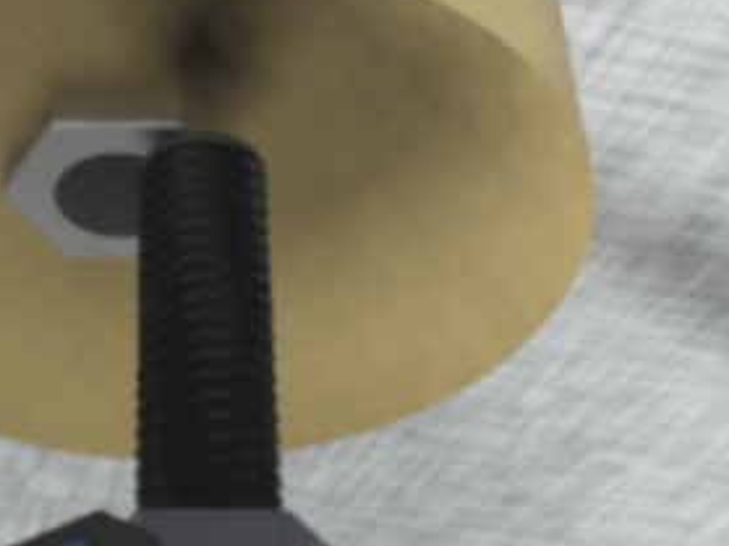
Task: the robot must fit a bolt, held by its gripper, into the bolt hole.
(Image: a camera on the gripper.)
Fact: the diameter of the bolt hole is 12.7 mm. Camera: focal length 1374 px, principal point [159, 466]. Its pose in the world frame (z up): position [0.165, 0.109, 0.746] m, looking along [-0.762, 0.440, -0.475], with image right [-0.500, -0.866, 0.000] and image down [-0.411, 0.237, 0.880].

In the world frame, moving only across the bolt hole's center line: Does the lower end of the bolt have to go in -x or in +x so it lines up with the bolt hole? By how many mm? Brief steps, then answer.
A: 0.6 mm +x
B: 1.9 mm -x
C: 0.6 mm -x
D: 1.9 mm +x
Move right ≈ -7.7 mm, along [-0.50, -0.87, 0.00]
Move away from the camera ≈ 6.6 mm, along [-0.87, 0.50, 0.00]
x: -7.7 × -0.5 + 6.6 × -0.87 = -1.9 mm
So: B
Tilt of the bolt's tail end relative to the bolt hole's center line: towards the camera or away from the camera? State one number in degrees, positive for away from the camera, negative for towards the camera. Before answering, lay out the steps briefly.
If it were straight, the bolt would be seen about 50° from end-on
It's seen about 50° from end-on
Its tail end leans 50 - 50 = 0°
So: 0
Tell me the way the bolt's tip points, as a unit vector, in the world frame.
[0.00, 0.00, -1.00]
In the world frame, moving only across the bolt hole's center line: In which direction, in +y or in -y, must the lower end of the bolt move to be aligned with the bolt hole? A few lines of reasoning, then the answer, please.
Move right ≈ -7.7 mm, along [-0.50, -0.87, 0.00]
Move away from the camera ≈ 6.6 mm, along [-0.87, 0.50, 0.00]
y: -7.7 × -0.87 + 6.6 × 0.5 = 10.0 mm
So: +y
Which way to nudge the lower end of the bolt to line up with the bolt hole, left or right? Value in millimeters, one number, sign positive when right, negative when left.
-7.7
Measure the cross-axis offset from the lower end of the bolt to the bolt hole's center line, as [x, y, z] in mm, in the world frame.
[-1.9, 10.0, 0.0]
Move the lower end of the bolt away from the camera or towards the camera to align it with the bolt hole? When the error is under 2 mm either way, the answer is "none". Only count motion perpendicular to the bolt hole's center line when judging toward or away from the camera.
away
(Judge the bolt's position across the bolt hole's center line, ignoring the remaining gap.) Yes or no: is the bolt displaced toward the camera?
Yes
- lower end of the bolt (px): [202, 172]
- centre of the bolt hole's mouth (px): [119, 196]
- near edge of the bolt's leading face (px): [204, 129]
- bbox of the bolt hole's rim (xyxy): [53, 152, 185, 237]
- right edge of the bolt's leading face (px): [265, 172]
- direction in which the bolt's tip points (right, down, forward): [0.00, -0.88, 0.47]
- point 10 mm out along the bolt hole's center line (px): [118, 281]
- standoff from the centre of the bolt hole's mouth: 2.6 mm
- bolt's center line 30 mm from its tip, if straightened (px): [207, 462]
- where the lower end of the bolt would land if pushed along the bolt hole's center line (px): [201, 150]
